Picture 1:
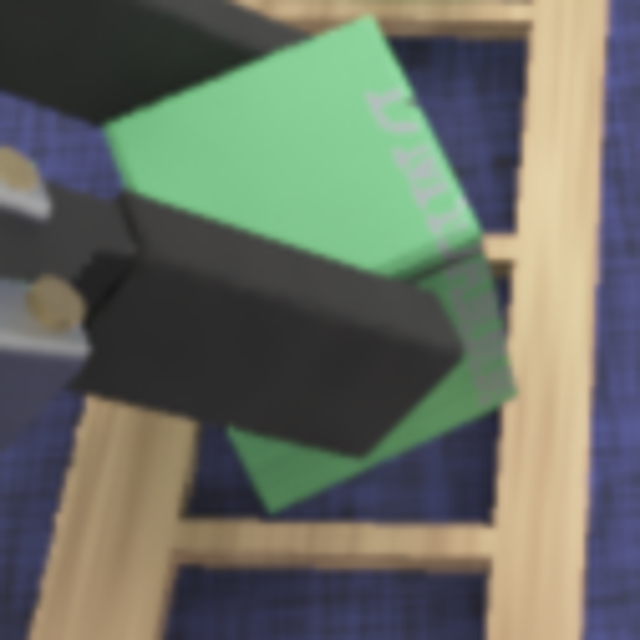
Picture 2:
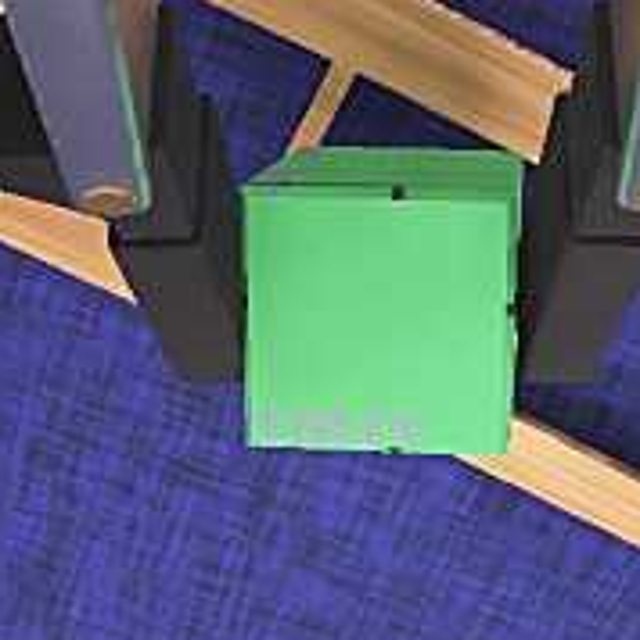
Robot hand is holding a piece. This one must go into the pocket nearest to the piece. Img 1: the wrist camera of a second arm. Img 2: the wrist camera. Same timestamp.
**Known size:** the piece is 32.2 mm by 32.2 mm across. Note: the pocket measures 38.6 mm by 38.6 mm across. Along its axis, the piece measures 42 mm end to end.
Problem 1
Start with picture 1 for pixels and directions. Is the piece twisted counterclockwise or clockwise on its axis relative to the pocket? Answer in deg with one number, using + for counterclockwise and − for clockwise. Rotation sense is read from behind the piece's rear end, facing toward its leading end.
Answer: 27
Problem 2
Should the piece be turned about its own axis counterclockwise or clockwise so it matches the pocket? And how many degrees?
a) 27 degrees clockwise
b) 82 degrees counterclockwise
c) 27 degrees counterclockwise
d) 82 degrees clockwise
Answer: a
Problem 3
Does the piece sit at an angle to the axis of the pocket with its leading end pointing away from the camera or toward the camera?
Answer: away
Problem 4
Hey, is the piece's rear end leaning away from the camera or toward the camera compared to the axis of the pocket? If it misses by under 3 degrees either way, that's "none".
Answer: toward
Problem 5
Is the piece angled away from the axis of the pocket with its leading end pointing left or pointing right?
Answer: right
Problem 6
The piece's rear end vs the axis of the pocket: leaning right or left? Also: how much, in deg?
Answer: 4 degrees left
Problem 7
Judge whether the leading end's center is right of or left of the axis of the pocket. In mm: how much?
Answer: 0 mm
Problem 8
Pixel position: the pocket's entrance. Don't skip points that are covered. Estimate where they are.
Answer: [354, 383]
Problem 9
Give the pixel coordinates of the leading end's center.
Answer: [349, 348]
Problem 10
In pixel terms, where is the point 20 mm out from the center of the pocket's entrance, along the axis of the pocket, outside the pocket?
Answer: [337, 296]
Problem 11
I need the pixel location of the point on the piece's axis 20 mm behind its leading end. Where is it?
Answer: [321, 271]
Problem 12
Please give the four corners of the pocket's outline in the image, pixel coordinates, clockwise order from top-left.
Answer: [228, 254], [515, 259], [495, 527], [176, 520]
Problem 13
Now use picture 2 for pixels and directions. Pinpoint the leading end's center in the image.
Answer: [410, 254]
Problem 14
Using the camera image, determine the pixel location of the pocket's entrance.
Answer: [412, 237]
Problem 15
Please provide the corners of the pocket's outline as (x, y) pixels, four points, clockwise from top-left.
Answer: [356, 72], [584, 190], [463, 393], [246, 287]
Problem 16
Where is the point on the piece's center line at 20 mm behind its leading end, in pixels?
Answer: [395, 284]
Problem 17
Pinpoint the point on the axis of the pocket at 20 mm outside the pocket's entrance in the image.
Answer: [407, 277]
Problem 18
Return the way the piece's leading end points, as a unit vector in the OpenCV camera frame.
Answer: [0.11, -0.42, 0.90]
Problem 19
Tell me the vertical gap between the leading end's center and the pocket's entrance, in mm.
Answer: 8
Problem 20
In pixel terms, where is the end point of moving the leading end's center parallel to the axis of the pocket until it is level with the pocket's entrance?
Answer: [412, 239]
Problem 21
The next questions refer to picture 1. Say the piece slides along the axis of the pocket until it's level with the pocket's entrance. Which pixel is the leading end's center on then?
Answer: [356, 382]
